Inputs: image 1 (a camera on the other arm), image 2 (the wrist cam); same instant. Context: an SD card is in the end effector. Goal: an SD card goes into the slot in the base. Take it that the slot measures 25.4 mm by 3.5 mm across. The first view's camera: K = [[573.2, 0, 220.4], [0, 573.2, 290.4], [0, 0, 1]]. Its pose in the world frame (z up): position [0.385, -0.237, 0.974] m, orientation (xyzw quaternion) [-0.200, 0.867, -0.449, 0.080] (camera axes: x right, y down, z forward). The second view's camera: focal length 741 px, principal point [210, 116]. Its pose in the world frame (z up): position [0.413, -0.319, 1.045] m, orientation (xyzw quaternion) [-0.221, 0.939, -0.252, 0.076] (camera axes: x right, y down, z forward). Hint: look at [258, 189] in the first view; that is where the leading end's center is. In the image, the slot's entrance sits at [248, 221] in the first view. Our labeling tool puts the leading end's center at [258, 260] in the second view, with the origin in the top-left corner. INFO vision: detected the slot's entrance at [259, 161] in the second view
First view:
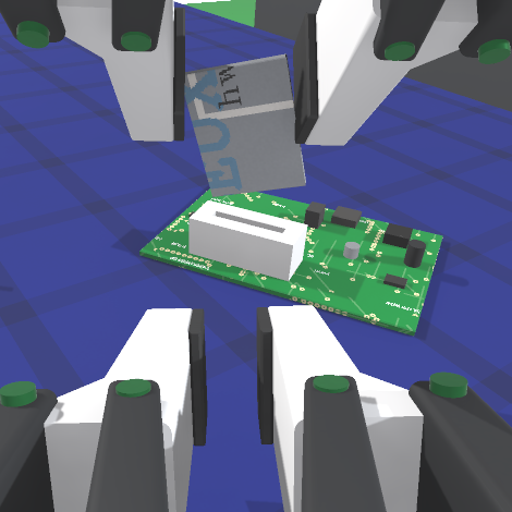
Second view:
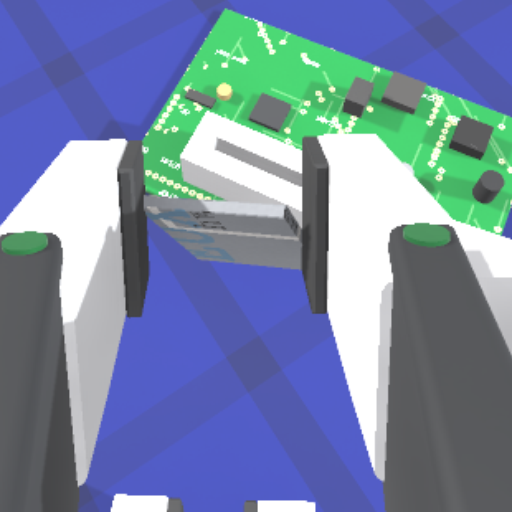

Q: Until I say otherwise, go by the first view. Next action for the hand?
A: Tilt the SD card's tail end 15° to the right and 6° away from the viewer, pivoting on its leading end. Roll it 16° clockwise, as seen from its tail end. Shift the SD card 2 mm to the left and 35 mm away from the viewer. Then guide it straight in.

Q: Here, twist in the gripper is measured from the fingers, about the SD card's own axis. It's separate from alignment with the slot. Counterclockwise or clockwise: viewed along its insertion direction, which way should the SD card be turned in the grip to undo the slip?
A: It should be turned counterclockwise in the grip.

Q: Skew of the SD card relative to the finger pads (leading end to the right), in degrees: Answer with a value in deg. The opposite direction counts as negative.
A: 16
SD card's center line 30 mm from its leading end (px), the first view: [233, 73]
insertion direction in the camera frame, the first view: [-0.04, 0.81, 0.58]
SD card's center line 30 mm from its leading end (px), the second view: [212, 210]
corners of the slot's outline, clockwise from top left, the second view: [216, 136], [310, 176], [304, 188], [210, 147]
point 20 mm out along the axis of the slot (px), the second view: [262, 121]
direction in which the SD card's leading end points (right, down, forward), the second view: [0.29, 0.43, 0.86]
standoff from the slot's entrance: 29 mm
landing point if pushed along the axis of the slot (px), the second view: [255, 303]
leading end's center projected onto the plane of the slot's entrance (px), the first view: [250, 282]
